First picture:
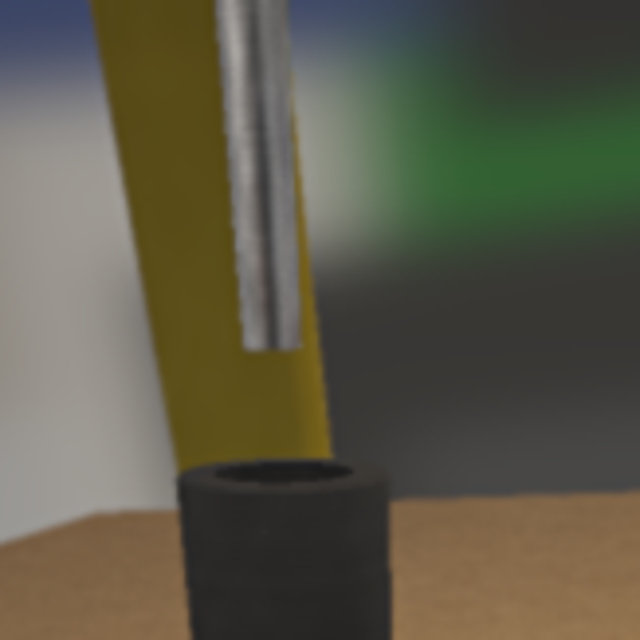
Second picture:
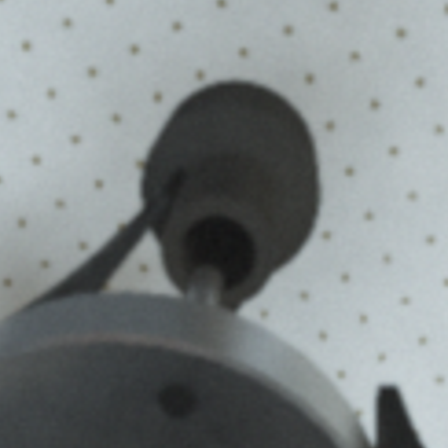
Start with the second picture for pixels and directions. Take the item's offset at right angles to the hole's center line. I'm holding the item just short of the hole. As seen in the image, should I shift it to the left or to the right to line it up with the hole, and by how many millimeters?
To the right, 0.8 mm
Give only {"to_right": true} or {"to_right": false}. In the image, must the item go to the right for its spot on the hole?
{"to_right": true}
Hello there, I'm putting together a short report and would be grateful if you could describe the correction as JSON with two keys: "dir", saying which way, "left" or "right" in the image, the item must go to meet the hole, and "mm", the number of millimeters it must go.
{"dir": "right", "mm": 0.8}
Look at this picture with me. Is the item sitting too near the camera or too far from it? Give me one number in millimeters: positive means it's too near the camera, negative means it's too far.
-1.5 mm
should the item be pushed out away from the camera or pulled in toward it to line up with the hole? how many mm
pulled in toward the camera, 1.5 mm
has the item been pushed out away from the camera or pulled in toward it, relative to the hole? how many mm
pushed out away from the camera, 1.5 mm
